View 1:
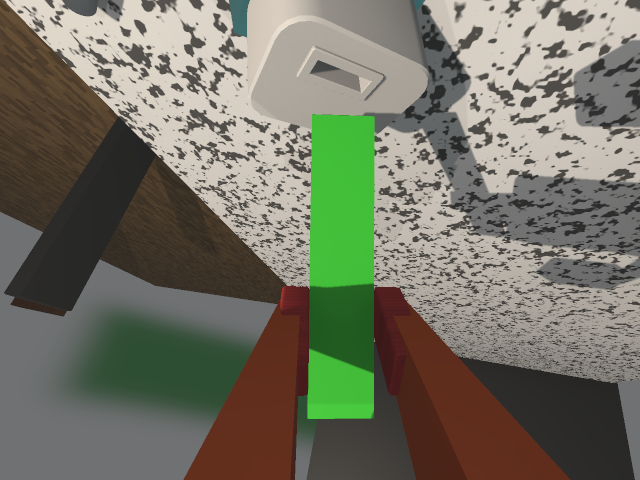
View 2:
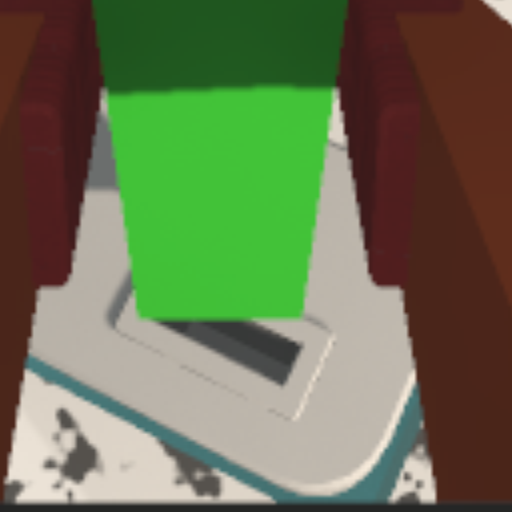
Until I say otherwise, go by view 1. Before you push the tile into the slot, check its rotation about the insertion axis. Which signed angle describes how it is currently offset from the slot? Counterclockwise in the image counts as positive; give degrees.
+27°
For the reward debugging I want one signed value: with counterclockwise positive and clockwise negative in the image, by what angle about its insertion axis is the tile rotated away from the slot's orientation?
27°
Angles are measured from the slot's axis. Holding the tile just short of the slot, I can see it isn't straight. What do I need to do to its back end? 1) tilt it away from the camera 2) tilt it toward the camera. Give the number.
2
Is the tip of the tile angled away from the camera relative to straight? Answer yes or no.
no
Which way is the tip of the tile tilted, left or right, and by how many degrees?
Right, 7 degrees
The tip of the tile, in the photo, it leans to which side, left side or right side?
right
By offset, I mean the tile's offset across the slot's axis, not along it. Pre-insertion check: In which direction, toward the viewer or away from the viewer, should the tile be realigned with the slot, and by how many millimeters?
Toward the viewer, 1.3 mm
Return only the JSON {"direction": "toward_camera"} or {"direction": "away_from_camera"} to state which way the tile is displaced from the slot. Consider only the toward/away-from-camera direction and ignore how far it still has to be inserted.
{"direction": "away_from_camera"}
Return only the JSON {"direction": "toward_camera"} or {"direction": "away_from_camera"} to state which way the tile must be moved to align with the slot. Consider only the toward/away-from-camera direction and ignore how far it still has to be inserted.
{"direction": "toward_camera"}
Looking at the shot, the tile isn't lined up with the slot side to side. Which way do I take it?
Right
